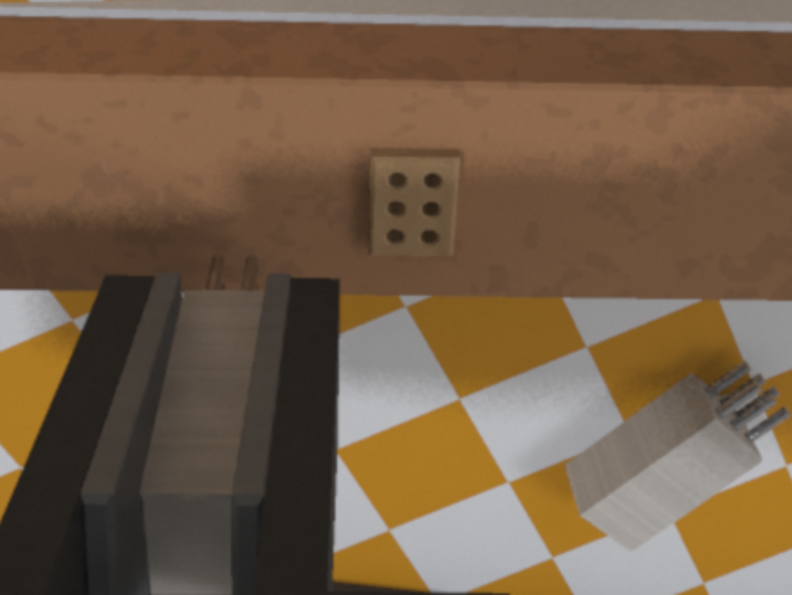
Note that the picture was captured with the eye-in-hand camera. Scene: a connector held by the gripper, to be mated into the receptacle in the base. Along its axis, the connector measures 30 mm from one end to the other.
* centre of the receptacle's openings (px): [413, 210]
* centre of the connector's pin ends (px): [236, 287]
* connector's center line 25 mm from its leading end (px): [202, 496]
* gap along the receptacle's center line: 0 mm
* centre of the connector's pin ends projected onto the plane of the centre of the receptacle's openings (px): [236, 285]
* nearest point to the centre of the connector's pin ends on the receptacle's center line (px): [413, 211]
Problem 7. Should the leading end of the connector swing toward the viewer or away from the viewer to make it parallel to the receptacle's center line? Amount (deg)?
toward, 1°
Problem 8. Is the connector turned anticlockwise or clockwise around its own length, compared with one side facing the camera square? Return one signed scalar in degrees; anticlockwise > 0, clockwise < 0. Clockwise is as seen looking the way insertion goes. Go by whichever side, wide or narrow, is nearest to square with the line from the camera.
+9
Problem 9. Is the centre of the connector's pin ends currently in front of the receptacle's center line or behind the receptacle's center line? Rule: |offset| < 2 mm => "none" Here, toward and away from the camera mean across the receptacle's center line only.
behind
